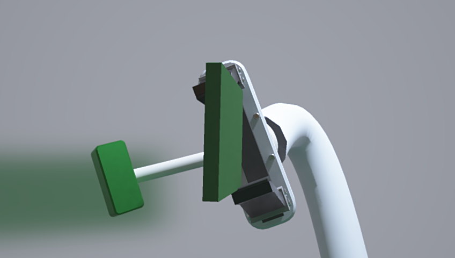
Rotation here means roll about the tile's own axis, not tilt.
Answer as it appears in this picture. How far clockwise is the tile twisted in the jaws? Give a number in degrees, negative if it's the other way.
22
